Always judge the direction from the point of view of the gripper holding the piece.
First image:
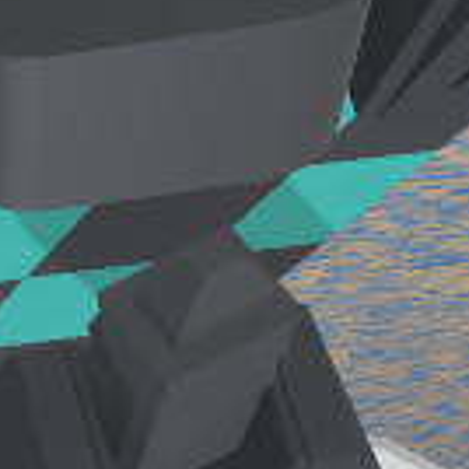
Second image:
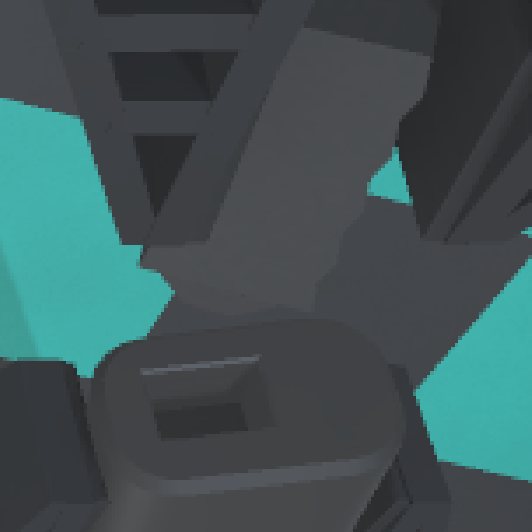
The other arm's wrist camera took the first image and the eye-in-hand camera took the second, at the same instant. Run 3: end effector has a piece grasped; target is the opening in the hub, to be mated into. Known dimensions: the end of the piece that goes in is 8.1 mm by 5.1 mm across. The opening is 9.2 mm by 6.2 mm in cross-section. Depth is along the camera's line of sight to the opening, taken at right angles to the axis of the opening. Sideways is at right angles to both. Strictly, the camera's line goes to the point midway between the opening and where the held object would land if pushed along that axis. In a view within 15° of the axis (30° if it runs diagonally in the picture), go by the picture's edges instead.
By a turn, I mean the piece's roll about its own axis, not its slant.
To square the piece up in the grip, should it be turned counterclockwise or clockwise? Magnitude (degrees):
Counterclockwise, 20 deg
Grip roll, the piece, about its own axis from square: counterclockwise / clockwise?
Clockwise
